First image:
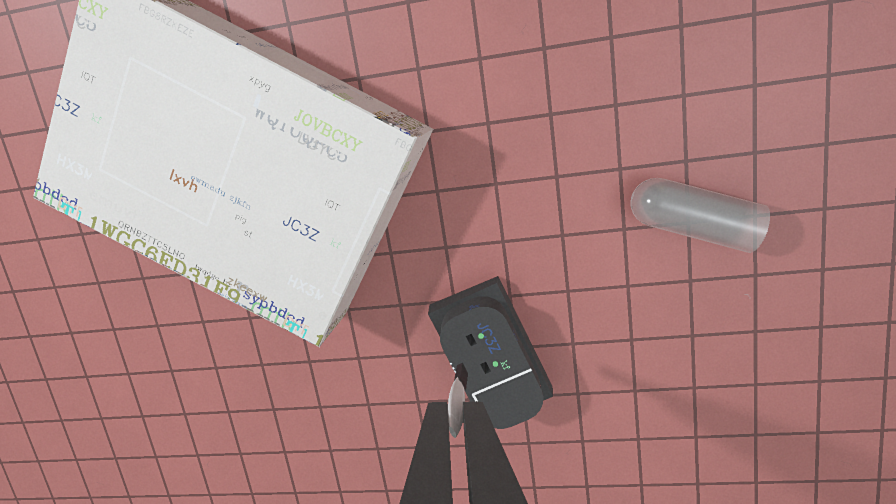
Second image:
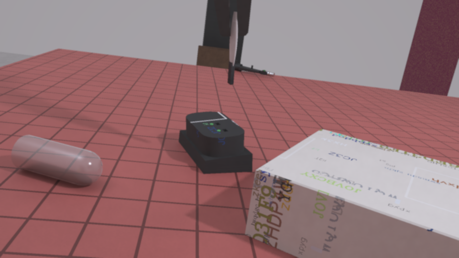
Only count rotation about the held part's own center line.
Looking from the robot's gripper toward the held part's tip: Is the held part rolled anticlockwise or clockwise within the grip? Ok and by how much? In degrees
Anticlockwise, 26°
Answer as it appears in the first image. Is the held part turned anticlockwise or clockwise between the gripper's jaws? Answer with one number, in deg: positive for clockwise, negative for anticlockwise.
-26
